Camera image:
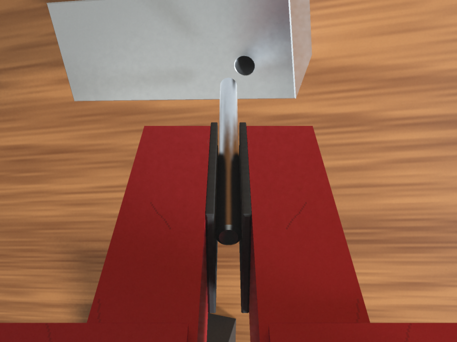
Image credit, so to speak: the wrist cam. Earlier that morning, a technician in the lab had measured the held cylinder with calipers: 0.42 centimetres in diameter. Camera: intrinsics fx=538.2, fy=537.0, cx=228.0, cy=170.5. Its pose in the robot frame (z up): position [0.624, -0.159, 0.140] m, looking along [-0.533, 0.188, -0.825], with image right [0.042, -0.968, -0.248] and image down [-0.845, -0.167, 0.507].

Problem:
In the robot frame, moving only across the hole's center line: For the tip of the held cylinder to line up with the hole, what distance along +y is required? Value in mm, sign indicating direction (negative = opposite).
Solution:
-2.0
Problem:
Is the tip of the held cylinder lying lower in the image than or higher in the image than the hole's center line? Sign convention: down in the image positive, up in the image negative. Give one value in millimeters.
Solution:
1.9
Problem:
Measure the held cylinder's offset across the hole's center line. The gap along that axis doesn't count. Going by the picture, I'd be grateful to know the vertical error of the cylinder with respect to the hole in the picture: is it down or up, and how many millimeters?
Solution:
Down, 1.9 mm
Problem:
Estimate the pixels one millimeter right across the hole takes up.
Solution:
3.7
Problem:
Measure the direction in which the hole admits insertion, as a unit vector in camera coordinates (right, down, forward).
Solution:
[0.25, -0.51, 0.83]
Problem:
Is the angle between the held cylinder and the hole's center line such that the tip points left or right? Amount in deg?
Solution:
Left, 14 deg
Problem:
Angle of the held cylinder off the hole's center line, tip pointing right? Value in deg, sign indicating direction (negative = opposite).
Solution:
-14
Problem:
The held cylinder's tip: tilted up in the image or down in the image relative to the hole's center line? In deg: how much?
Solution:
0 deg
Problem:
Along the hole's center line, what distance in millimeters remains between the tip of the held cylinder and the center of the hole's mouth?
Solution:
9.1 mm
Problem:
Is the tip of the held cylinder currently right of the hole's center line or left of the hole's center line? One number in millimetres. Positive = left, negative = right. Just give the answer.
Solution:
2.1
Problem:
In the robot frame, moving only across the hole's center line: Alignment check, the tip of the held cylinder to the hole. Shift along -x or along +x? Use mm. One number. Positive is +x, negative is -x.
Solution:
1.9
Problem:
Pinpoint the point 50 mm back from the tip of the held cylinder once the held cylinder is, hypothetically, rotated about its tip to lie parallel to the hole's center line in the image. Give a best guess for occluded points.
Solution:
[158, 190]
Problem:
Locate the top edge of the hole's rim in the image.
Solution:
[244, 56]
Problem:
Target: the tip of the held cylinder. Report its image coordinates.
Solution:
[228, 84]
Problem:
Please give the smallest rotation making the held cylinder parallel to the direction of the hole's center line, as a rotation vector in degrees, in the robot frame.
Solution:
[-14, 0, 0]
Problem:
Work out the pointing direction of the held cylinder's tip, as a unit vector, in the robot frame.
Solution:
[-0.01, 0.25, -0.97]
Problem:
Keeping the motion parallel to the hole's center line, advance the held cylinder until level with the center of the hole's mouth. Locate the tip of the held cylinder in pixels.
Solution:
[236, 71]
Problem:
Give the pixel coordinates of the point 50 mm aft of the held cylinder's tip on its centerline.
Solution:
[228, 196]
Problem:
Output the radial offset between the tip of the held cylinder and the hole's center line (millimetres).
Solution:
2.8 mm
